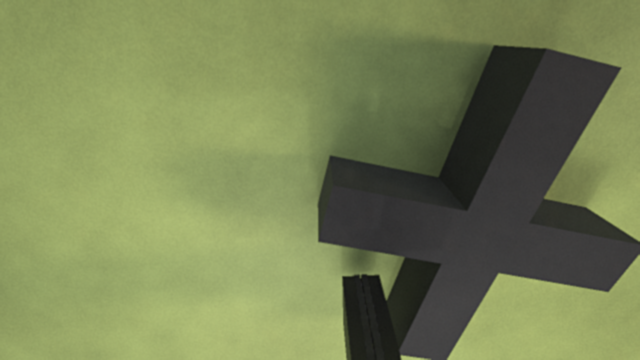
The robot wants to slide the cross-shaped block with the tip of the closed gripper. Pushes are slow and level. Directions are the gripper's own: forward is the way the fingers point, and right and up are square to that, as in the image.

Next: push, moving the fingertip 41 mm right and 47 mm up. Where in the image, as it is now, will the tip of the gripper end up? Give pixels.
[520, 155]

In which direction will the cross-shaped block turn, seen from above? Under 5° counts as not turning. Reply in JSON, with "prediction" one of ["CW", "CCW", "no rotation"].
{"prediction": "CW"}
